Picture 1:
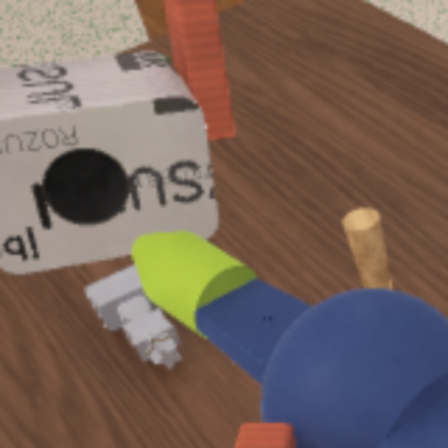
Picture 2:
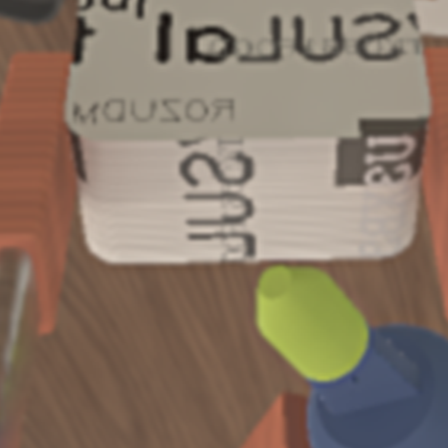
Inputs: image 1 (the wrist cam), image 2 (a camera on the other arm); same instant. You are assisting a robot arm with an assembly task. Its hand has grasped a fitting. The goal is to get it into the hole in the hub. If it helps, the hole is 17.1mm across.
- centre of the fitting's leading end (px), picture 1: (145, 248)
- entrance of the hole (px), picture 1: (86, 187)
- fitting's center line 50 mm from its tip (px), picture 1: (321, 366)
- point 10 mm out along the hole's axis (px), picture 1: (95, 208)
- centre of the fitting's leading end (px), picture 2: (274, 282)
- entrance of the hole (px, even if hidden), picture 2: (236, 172)
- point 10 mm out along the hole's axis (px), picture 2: (237, 212)
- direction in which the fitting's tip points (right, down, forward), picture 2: [-0.39, -0.57, -0.72]
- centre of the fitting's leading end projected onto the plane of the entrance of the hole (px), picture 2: (275, 172)
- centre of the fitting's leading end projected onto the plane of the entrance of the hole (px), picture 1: (116, 182)
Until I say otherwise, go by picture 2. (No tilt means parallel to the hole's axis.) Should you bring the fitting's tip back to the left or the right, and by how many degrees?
The right, 25°
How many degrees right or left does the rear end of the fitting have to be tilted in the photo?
25° left.
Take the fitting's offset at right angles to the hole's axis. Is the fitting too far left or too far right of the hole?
right
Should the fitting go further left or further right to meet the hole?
left
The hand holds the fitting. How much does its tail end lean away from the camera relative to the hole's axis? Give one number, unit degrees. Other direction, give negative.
5
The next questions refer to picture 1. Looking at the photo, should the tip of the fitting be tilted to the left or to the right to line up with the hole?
To the right.
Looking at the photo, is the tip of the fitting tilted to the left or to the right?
To the left.
